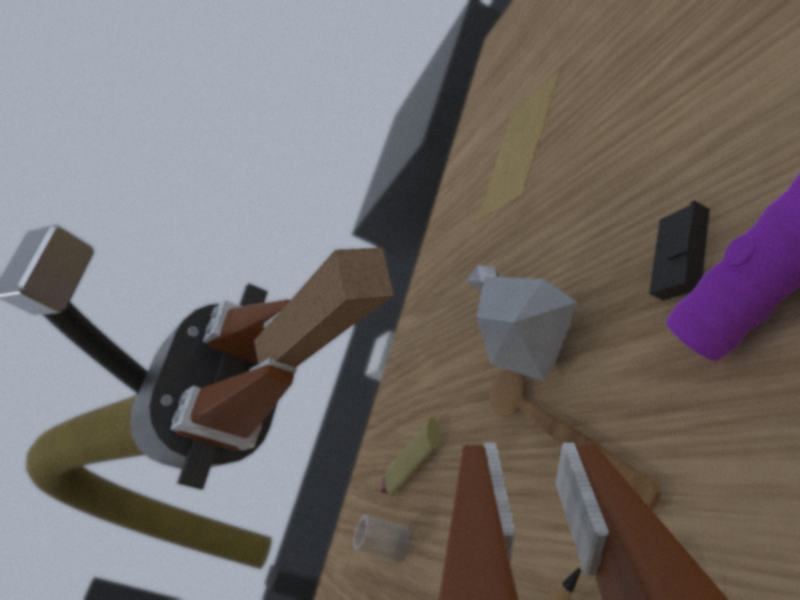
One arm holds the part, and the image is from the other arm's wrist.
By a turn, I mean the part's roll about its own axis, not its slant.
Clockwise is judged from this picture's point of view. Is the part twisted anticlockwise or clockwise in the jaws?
Anticlockwise
